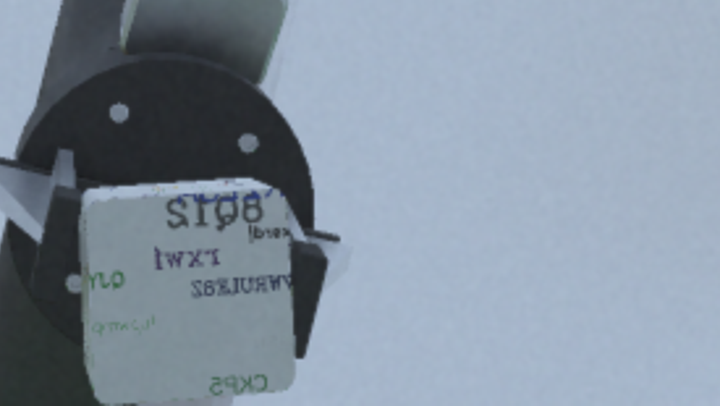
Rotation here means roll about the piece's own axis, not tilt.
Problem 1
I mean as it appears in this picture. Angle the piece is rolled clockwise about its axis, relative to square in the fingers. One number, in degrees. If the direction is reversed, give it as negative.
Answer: -16.7

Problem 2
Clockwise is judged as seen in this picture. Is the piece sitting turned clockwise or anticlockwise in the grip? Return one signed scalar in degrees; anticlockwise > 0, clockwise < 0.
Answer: +16.7

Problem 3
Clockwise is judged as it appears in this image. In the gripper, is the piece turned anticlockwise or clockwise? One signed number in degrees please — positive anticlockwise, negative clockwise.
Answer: +16.7

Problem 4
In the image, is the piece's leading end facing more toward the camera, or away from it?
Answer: Toward

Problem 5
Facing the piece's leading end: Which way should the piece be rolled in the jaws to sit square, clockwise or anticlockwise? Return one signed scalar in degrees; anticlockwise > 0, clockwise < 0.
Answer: -16.7
